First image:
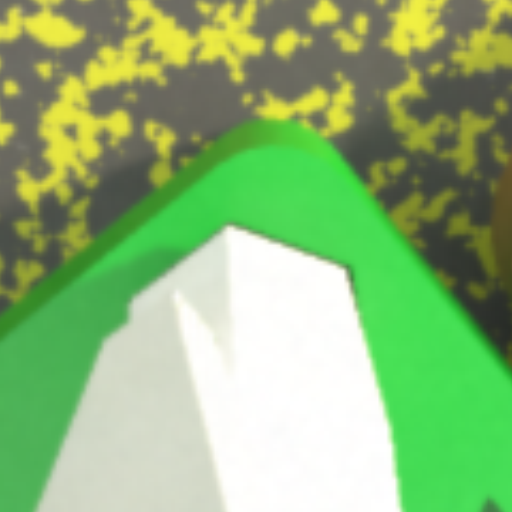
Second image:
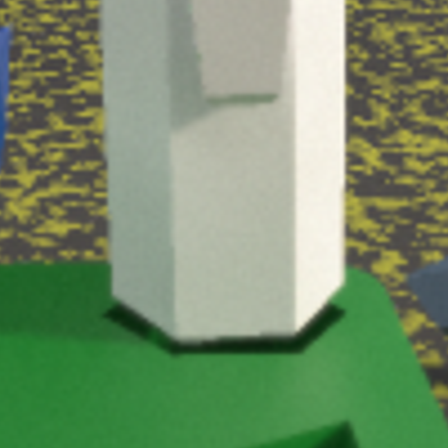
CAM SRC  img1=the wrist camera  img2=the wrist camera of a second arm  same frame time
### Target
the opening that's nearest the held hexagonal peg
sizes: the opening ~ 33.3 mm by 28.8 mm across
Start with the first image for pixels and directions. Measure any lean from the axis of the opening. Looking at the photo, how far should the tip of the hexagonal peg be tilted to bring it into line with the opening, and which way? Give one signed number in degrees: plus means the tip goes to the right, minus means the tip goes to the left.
2°
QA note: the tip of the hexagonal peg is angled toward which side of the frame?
Left
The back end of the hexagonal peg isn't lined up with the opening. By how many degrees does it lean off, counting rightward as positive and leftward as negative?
+2°
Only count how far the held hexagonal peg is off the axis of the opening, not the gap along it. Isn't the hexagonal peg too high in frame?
Yes
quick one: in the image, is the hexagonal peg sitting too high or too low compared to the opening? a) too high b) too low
a
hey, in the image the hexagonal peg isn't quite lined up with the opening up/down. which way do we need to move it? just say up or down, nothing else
down
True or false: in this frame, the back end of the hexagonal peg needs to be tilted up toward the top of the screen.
True
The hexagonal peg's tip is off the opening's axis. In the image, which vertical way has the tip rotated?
Up
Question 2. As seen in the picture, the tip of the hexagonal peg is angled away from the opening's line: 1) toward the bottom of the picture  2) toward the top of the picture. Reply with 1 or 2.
2
